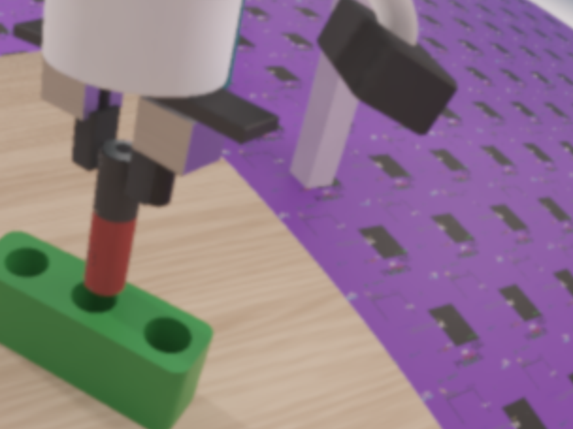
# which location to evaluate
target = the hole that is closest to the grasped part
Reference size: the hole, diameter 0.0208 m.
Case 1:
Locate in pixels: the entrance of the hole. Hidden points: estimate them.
(94, 296)
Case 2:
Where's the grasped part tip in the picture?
(104, 282)
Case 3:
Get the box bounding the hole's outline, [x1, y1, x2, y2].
[70, 280, 118, 313]
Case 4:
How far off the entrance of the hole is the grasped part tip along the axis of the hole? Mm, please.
6.2 mm
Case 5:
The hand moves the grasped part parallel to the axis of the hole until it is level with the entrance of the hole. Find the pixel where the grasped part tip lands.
(103, 292)
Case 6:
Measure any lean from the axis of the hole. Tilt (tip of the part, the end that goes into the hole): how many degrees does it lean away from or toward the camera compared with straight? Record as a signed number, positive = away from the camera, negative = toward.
-4°
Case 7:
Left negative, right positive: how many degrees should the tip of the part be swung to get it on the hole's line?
2°
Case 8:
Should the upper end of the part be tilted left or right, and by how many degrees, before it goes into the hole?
Left, 2 degrees
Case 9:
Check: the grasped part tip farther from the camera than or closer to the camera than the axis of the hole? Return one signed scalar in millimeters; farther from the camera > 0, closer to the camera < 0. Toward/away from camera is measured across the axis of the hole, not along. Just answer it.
3.3
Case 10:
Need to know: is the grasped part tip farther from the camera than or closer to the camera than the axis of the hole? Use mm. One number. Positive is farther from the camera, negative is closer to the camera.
3.3
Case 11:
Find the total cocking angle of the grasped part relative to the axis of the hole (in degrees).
4°
